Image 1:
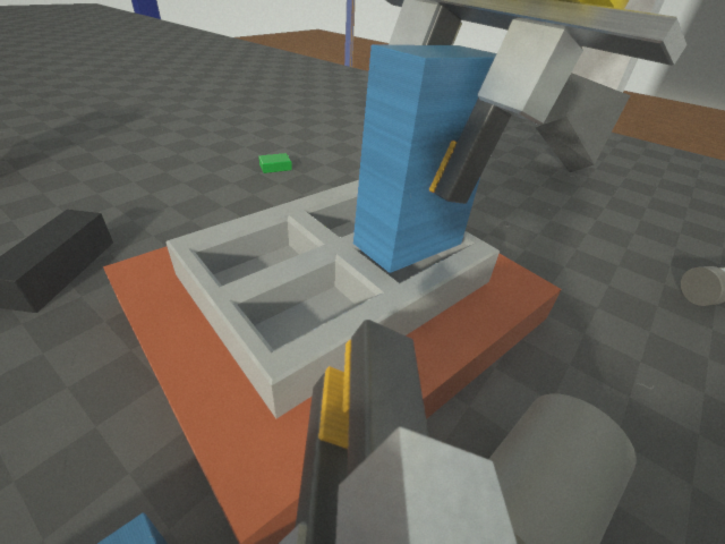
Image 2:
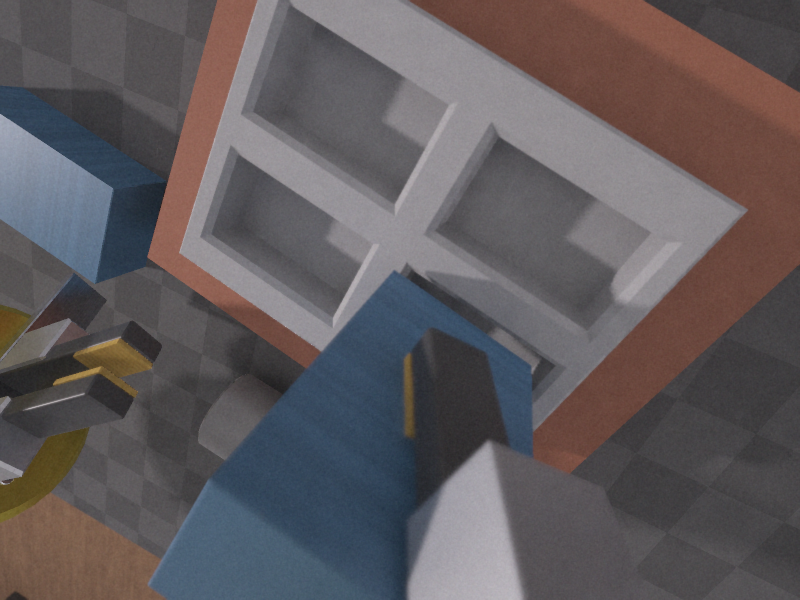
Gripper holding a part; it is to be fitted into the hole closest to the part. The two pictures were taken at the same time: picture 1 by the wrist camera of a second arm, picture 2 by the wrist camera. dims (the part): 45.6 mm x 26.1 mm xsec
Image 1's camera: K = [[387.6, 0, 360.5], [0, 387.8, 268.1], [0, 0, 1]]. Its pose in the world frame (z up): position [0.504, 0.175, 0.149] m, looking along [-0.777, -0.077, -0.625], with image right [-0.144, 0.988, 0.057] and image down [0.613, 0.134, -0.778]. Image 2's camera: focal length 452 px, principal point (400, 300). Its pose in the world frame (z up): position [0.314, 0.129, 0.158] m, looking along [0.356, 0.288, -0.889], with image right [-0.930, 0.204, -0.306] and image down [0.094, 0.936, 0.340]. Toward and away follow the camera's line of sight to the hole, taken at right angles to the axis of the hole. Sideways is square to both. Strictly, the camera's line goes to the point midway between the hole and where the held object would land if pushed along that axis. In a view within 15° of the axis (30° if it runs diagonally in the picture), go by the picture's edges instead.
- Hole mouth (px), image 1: (414, 245)
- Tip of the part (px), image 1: (408, 244)
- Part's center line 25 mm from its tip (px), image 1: (417, 195)
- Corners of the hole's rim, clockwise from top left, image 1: (357, 247), (427, 217), (469, 242), (399, 279)
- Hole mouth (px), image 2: (454, 355)
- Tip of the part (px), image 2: (436, 349)
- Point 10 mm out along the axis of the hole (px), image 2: (447, 372)
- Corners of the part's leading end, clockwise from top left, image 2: (394, 269), (531, 364), (475, 423), (350, 336)
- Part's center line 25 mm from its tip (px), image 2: (417, 398)
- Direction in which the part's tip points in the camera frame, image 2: [0.25, -0.36, 0.90]
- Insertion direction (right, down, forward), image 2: [0.31, -0.34, 0.89]
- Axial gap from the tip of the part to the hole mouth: 2.6 mm
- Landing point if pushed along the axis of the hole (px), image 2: (438, 346)
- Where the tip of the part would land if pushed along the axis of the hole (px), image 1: (407, 248)

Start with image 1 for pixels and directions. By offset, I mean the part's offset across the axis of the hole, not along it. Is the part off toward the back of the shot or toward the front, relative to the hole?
Toward the front

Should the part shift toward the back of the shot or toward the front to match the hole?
Toward the back

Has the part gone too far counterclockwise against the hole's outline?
No

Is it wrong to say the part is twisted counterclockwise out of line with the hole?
Yes

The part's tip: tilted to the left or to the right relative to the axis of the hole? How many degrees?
1° left

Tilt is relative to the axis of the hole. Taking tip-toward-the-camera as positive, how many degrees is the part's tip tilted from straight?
3 degrees

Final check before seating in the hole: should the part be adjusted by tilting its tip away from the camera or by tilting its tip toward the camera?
It should be adjusted by tilting its tip 3° away from the camera.

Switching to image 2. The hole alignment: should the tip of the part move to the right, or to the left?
Right

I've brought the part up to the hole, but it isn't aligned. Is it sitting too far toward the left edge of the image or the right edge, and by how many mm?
The left edge, 5.3 mm
